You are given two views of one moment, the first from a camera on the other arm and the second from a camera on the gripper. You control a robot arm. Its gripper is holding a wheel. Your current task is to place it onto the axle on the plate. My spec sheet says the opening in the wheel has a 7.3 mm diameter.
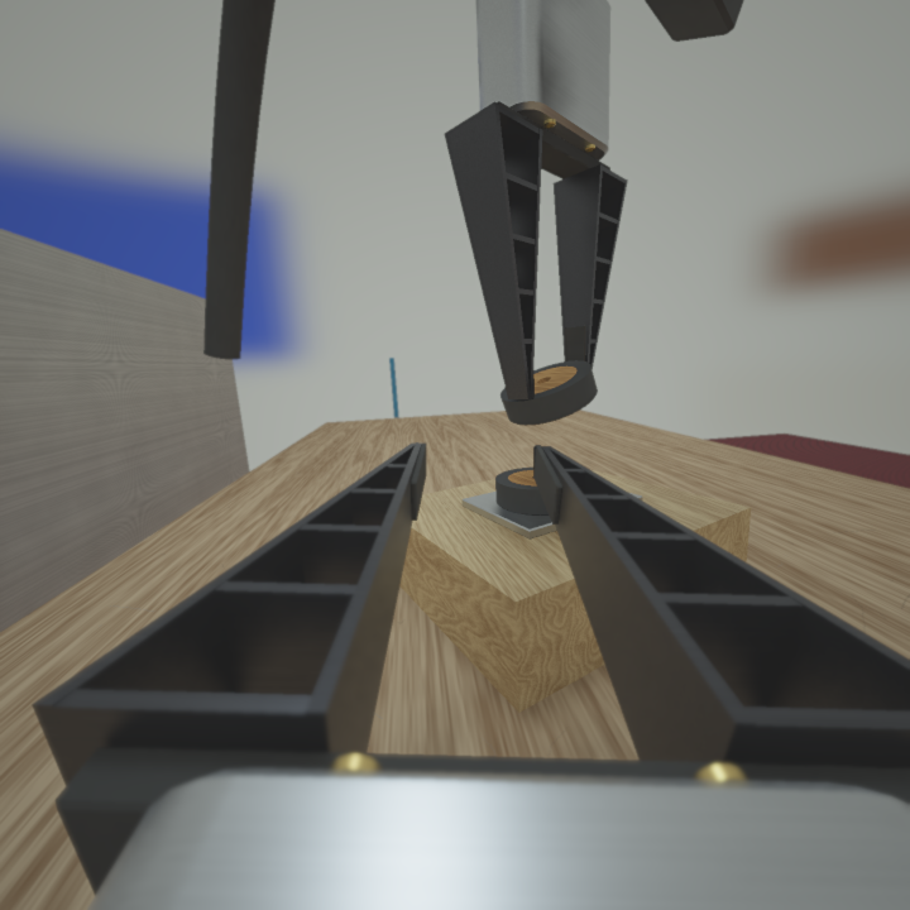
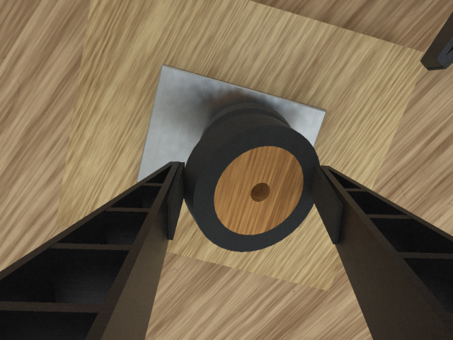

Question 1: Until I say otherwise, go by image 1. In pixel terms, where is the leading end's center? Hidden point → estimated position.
[551, 403]
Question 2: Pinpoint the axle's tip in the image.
[538, 445]
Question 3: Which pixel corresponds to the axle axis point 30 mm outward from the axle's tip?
[537, 390]
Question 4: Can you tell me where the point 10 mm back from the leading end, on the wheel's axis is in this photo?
[546, 386]
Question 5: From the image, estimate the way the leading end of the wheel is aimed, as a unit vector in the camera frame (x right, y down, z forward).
[0.37, 0.85, 0.38]
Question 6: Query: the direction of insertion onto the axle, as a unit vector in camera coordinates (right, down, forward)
[0.05, 0.98, 0.20]
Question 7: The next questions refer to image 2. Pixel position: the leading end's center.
[244, 175]
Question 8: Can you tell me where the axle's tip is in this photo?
[250, 172]
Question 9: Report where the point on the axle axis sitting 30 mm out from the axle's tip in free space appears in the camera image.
[254, 200]
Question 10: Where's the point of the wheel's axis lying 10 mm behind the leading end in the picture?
[255, 187]
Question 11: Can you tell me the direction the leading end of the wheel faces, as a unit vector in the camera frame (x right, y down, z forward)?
[-0.36, -0.39, 0.84]
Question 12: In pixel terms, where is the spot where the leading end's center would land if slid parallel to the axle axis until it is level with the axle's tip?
[242, 157]
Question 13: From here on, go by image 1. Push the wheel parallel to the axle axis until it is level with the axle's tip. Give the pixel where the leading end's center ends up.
[552, 445]
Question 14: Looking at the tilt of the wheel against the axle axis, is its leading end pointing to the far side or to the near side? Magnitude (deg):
Far side, 16 degrees
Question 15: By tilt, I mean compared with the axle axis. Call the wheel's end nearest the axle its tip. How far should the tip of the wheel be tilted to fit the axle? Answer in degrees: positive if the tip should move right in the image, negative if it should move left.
-16°
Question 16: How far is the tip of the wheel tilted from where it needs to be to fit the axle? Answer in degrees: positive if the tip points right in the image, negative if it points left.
+16°
